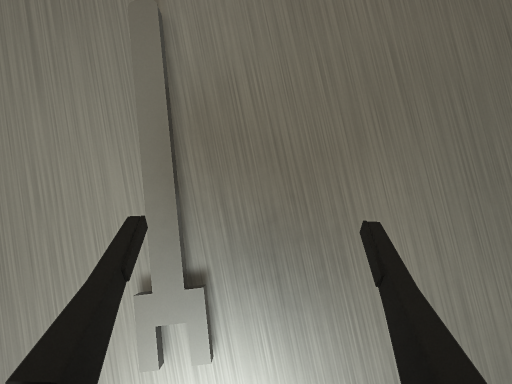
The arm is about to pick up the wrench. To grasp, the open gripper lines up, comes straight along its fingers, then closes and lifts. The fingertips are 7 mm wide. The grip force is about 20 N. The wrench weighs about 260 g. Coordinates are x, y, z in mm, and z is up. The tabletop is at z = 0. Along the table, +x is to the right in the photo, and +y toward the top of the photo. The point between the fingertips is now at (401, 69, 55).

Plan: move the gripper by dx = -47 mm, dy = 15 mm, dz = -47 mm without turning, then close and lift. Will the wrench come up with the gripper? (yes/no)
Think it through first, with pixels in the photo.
Open fingertips: (83, 193) and (241, 197)
Their height above the table: 8 mm
Way in: clear.
The fingers overlap it by 5 mm from their tips.
Width at the pads: 16 mm
Once gripped, the pads press on it about 10° from head-on.
Weight: about 260 g
Center of mass: (161, 192)
The pads can hold that.
Answer: yes
